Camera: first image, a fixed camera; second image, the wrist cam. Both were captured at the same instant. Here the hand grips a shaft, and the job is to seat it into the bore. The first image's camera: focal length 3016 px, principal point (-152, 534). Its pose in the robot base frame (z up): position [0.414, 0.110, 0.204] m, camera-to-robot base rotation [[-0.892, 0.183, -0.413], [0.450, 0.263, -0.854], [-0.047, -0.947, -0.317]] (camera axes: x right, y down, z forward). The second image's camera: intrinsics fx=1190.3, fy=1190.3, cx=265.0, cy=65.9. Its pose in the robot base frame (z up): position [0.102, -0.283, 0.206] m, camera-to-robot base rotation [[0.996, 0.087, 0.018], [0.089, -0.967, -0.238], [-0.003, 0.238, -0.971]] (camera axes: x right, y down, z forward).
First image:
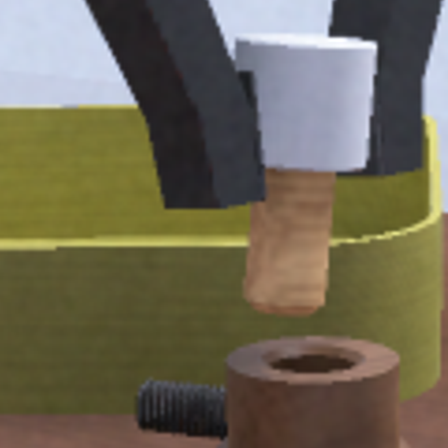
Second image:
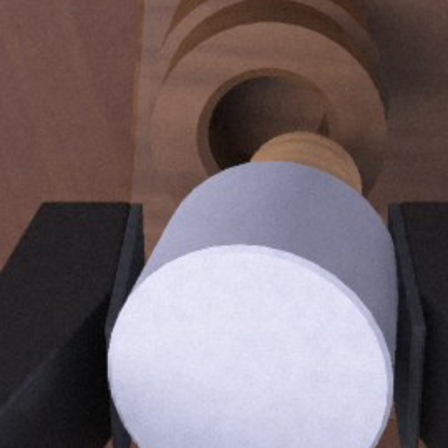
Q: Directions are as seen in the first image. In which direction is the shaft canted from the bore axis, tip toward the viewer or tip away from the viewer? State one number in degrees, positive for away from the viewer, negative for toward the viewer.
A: -6

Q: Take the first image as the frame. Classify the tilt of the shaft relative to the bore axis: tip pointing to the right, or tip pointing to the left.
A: left

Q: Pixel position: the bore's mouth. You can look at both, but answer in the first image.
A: (312, 359)

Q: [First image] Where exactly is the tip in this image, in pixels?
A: (283, 310)

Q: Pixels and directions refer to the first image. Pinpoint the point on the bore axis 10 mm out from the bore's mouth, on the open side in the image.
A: (312, 305)

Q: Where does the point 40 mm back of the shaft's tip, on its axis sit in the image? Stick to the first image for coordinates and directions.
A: (301, 88)

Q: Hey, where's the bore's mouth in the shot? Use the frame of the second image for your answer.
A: (268, 138)

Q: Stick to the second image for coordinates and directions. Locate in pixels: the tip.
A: (304, 182)

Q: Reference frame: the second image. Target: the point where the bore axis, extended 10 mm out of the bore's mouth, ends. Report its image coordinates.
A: (268, 161)

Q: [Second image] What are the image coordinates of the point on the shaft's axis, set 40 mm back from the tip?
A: (261, 333)

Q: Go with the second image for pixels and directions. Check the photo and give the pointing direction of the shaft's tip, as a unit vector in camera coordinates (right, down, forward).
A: [0.13, -0.26, 0.96]

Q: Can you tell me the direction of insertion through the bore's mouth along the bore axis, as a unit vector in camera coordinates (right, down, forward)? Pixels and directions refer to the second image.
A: [0.00, -0.24, 0.97]

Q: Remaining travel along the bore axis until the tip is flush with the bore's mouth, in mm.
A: 9.3 mm

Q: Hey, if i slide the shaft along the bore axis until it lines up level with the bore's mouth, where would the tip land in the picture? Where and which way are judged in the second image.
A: (302, 158)

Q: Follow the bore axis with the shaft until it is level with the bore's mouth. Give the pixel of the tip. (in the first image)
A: (283, 360)

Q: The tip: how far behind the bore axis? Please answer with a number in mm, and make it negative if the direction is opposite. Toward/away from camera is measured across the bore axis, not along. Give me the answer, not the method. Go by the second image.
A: 3.1
